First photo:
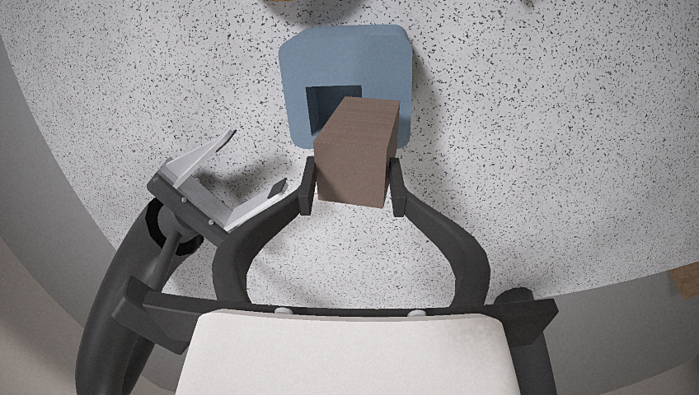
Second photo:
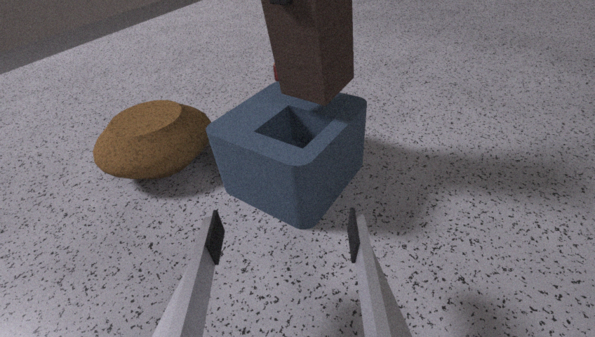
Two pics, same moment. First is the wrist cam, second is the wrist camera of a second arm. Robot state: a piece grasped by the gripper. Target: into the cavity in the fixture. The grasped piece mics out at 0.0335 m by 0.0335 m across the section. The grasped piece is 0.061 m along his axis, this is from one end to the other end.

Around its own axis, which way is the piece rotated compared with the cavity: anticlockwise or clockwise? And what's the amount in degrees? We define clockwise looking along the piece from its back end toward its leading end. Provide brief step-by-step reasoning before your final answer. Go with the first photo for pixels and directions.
Across its leading end, its midline runs from [345, 121] to [398, 126]
Matched to the cavity, that would run from [345, 122] to [398, 124]
So it's rolled about 2° clockwise
=> 2 deg clockwise
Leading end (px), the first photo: [371, 123]
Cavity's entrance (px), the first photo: [335, 111]
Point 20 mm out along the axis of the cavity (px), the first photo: [330, 124]
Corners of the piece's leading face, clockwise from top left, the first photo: [345, 96], [400, 100], [396, 149], [346, 144]
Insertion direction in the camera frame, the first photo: [0.11, -0.61, 0.78]
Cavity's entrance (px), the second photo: [294, 124]
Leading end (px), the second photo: [317, 85]
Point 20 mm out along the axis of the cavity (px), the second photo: [292, 95]
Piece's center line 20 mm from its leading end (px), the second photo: [314, 55]
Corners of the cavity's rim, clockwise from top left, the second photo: [253, 131], [288, 105], [335, 117], [303, 148]
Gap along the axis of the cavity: 15.5 mm
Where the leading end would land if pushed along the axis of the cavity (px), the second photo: [318, 107]
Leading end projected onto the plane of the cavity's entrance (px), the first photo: [372, 113]
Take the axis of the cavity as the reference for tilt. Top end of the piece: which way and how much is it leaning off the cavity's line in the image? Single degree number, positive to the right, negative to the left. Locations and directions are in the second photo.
-4°
